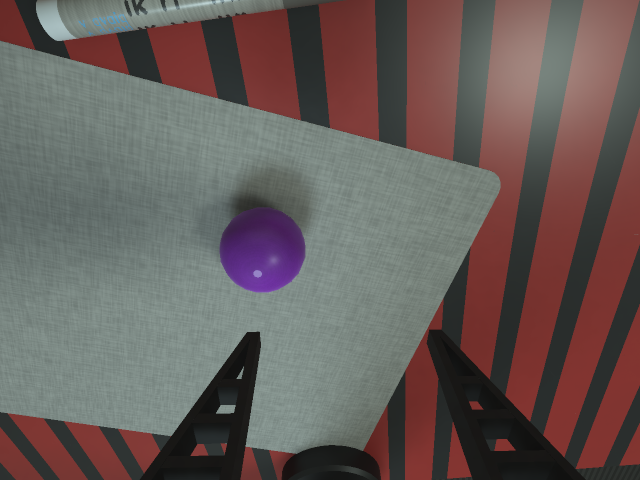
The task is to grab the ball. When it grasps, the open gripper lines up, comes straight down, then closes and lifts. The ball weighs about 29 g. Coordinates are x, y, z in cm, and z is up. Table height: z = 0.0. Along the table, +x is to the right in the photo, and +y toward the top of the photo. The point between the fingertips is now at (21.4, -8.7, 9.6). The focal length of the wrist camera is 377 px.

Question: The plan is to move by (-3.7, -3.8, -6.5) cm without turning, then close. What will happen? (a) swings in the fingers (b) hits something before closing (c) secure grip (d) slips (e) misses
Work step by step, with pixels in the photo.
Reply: Open fingertips: (212, 306) and (320, 304)
Their height above the table: 3.1 cm
Way in: clear.
Between the pads: nothing. They close 0.7 cm to the side of it.
Answer: e
